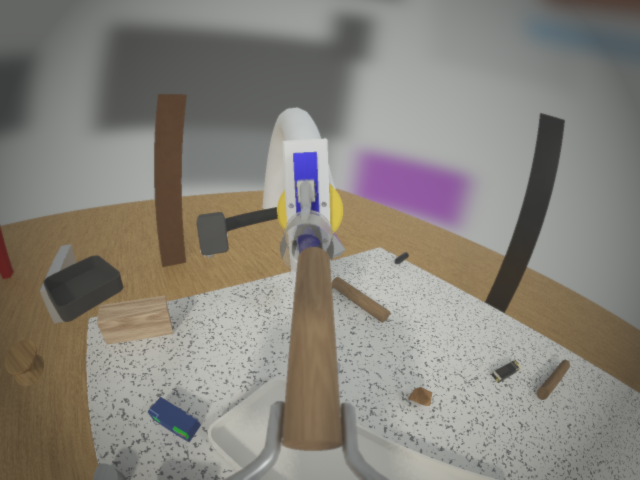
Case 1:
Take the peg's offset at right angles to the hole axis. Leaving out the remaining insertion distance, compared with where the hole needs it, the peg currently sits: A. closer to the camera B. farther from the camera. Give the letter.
B
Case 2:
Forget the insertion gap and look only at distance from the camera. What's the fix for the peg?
Move it toward the camera.
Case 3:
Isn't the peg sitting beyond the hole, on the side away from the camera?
Yes
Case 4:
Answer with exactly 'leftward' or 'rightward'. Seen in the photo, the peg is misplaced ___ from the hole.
rightward
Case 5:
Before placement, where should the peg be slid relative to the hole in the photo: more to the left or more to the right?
It should be slid more to the left.
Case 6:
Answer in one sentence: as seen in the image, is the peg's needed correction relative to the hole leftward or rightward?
Its needed correction is leftward.
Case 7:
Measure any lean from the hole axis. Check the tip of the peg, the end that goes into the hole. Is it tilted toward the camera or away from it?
Toward the camera
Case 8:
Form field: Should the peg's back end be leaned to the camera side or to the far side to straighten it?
The back end should be leaned 14.0° to the camera side.
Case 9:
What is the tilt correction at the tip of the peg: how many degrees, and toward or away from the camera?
14.0° away from the camera
